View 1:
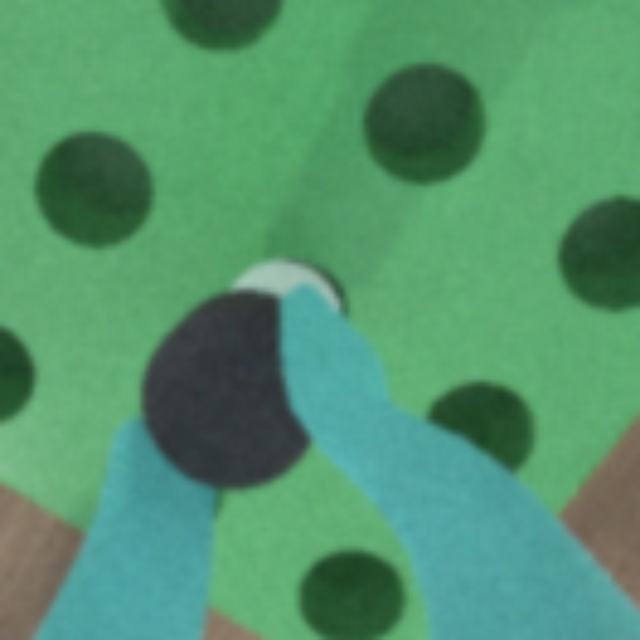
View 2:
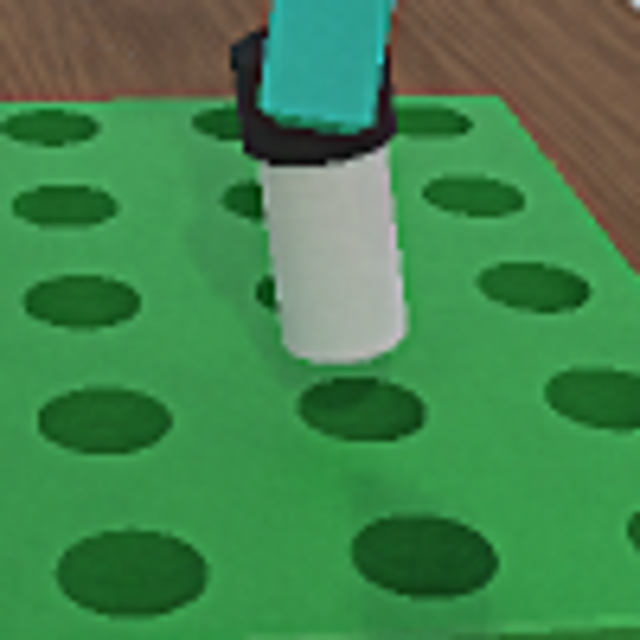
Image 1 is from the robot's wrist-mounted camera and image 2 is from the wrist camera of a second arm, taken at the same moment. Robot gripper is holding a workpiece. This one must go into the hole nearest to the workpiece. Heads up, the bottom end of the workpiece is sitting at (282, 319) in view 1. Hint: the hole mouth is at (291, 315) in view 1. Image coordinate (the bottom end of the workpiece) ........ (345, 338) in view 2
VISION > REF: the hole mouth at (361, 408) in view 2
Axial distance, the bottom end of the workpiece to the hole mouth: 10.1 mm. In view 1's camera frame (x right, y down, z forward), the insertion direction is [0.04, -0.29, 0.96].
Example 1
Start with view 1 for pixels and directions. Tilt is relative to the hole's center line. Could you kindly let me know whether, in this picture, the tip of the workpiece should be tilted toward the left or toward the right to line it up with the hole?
The tip should be tilted toward the left.
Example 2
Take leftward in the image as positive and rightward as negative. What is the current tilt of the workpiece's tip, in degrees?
-7°
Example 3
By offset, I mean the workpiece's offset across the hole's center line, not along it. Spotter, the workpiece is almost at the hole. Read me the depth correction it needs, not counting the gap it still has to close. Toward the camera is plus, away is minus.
-3.0 mm
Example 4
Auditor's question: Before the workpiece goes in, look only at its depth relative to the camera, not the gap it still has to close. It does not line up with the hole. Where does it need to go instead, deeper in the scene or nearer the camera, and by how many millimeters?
Deeper in the scene, 3.0 mm
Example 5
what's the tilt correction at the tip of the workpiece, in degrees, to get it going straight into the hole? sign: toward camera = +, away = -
+7°
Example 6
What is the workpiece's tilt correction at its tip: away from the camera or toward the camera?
The tip needs 7° toward the camera.
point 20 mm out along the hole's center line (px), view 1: (288, 364)
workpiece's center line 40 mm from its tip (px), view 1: (235, 392)
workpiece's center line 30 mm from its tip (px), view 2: (320, 139)
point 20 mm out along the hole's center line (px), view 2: (371, 280)
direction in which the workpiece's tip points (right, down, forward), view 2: [0.12, 0.95, 0.29]
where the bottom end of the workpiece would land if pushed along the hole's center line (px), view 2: (340, 402)
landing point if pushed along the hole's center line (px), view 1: (284, 296)
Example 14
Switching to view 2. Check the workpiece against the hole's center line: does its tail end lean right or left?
left
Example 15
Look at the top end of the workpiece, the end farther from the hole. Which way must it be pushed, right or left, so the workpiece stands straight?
Right
